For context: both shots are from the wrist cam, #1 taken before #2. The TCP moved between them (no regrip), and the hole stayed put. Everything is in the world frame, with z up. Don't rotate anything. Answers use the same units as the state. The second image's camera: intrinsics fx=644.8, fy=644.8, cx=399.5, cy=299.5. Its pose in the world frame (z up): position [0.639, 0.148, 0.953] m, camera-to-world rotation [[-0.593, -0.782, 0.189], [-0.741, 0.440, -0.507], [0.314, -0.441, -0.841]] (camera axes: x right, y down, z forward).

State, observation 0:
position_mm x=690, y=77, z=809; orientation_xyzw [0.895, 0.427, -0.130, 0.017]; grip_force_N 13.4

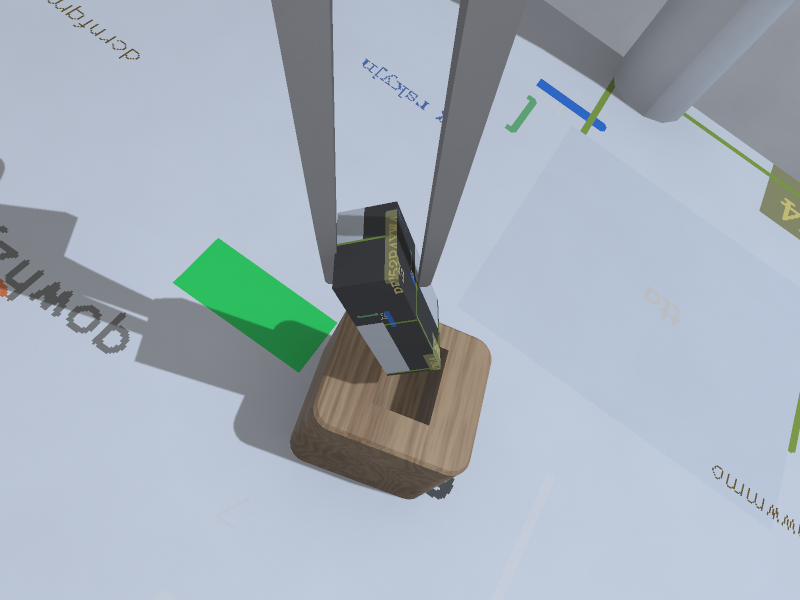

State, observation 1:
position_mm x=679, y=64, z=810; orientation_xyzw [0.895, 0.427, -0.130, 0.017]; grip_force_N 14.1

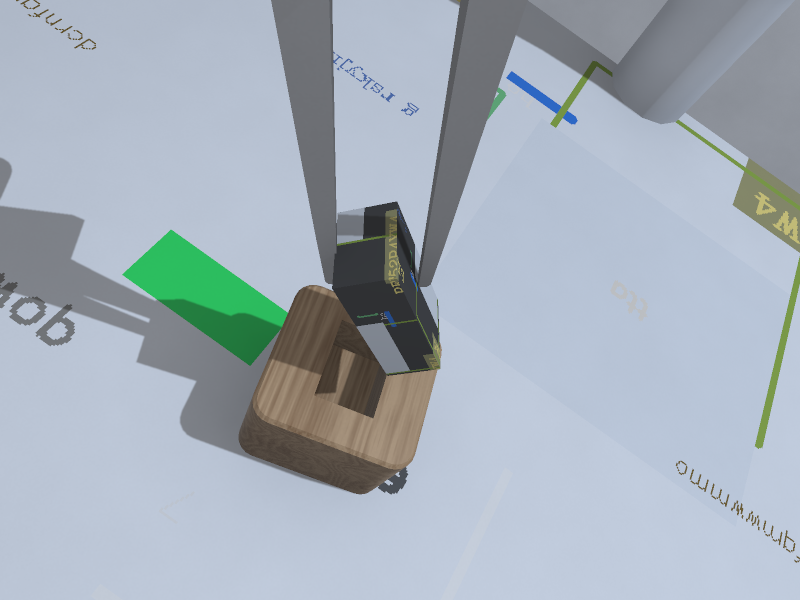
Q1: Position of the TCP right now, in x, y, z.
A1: x=679, y=64, z=810

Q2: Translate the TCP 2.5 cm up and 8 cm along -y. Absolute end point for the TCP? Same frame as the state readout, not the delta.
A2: x=679, y=-16, z=835

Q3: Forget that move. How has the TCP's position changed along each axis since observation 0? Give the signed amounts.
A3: x=-11, y=-13, z=1
